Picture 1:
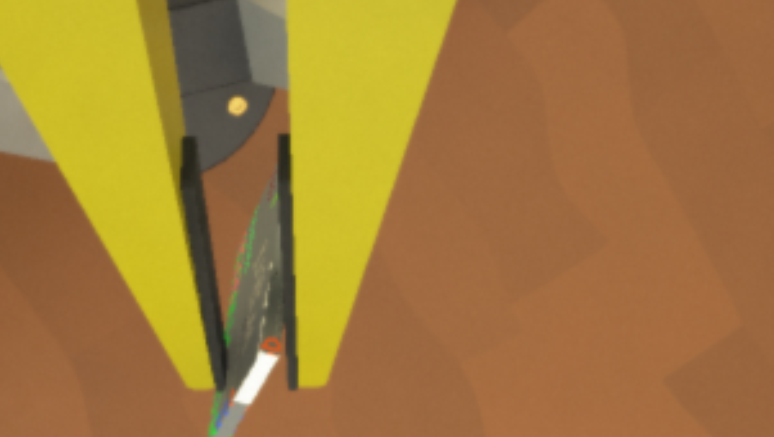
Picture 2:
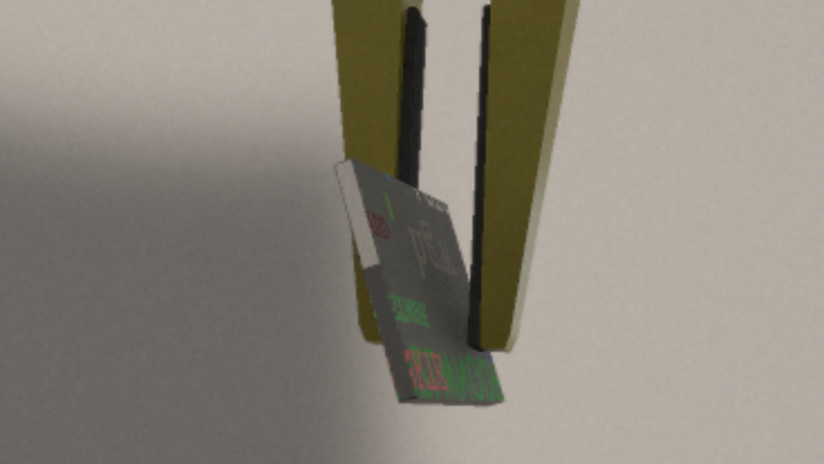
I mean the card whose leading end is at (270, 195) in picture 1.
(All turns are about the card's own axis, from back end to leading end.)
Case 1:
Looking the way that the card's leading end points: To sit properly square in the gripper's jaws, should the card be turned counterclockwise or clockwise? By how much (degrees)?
counterclockwise, 19.1 degrees
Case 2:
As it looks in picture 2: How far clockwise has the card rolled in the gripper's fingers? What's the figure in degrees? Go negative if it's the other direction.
-19.1
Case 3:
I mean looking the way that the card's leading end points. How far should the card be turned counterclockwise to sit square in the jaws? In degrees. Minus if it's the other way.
19.1
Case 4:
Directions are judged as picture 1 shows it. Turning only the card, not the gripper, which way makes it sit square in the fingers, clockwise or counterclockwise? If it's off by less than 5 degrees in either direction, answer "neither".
counterclockwise
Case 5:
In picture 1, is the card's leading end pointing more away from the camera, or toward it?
away
